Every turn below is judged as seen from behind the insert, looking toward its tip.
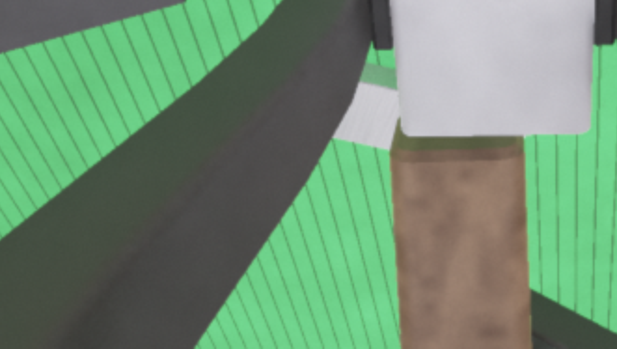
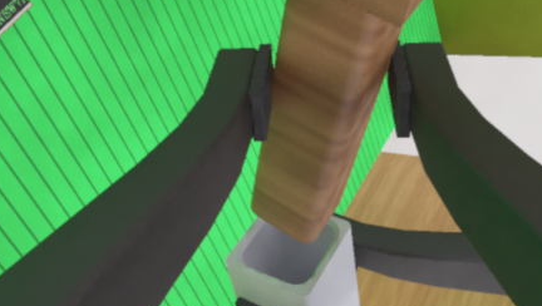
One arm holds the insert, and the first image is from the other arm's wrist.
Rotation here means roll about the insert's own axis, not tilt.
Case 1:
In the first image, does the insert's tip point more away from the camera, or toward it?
Toward

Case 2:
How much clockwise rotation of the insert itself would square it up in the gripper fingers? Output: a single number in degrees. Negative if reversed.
-29.4

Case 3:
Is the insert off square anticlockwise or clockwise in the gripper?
Clockwise

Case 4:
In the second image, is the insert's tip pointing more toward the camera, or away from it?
Away
